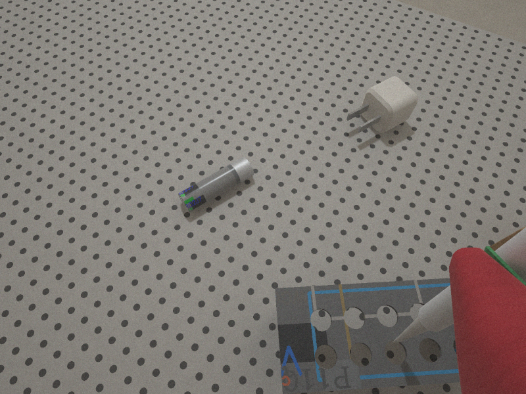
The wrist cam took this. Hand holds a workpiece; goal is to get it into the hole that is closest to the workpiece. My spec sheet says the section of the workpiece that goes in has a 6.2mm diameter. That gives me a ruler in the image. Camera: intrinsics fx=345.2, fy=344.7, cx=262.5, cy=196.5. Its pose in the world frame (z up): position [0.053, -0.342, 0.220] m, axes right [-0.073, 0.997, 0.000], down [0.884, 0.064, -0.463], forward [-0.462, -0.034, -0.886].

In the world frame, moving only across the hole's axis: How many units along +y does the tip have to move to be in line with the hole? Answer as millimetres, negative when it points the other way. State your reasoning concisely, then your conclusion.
Move down in the image ≈ 3.8 mm, along [0.96, 0.27, 0.00]
Move farther from the camera ≈ -0.7 mm, along [-0.27, 0.96, 0.00]
y: 3.8 × 0.27 + -0.7 × 0.96 = 0.4 mm
Answer: 0.4
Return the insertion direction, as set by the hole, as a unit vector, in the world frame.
[0.00, 0.00, -1.00]
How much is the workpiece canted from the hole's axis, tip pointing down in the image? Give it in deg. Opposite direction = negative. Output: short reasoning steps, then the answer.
Tip at (394, 342)
50 mm back along its center line: (444, 310)
If it were straight, that would be at (447, 328)
The difference has a component of 19.4 px up in the image
At about 3.51 px/mm, that's 19.4 / 3.51 = 5.5 mm
Its back end leans asin(5.5 / 50) = 6° that way, so its tip points down in the image
Answer: 6
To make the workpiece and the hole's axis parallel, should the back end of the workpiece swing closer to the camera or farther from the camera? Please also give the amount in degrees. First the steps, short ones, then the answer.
Tip at (394, 342)
50 mm back along its center line: (444, 310)
If it were straight, that would be at (447, 328)
The difference has a component of 4.5 px farther from the camera
At about 3.0 px/mm, that's 4.5 / 3.0 = 1.5 mm
Its back end leans asin(1.5 / 50) = 2° that way, so its tip points closer to the camera
Answer: 2 deg closer
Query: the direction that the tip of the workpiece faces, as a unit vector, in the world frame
[0.11, 0.00, -0.99]
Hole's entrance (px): (395, 352)
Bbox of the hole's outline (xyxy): [384, 340, 406, 364]
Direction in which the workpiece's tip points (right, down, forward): [-0.01, 0.56, 0.83]
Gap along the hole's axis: 0.2 mm
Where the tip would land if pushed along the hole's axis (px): (393, 342)
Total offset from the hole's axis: 3.9 mm
